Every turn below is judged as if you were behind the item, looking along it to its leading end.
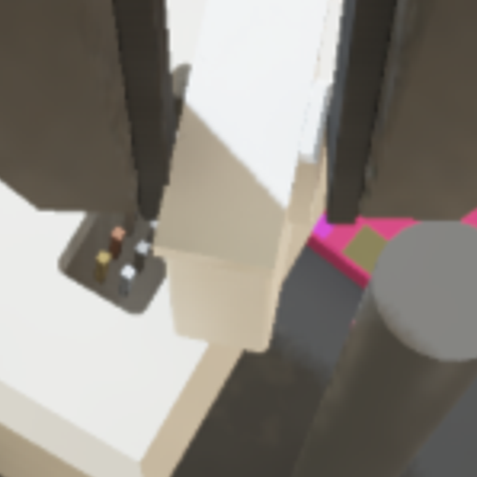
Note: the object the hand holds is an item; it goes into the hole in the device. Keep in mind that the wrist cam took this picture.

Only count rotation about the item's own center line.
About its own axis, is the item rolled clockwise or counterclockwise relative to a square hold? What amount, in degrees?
clockwise, 10 degrees
